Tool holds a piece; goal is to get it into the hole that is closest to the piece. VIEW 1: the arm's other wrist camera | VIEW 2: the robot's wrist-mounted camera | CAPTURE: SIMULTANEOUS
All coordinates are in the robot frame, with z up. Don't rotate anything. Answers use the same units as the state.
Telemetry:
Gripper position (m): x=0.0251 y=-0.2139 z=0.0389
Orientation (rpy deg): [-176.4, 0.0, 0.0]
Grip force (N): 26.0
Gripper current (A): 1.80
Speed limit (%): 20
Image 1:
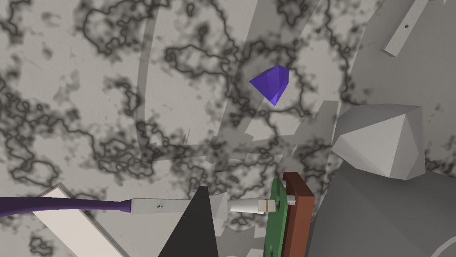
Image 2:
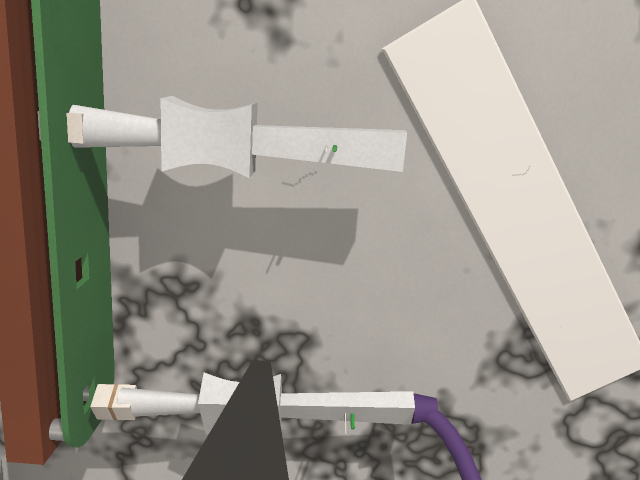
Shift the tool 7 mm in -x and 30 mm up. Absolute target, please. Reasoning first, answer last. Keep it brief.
Now at x=0.0251 y=-0.2139 z=0.0389
Move by x=-0.0070 y=0.0000 z=0.0300
x: 0.0251 - 0.0070 = 0.0181
y: -0.2139 + 0.0000 = -0.2139
z: 0.0389 + 0.0300 = 0.0689
So: x=0.0181 y=-0.2139 z=0.0689
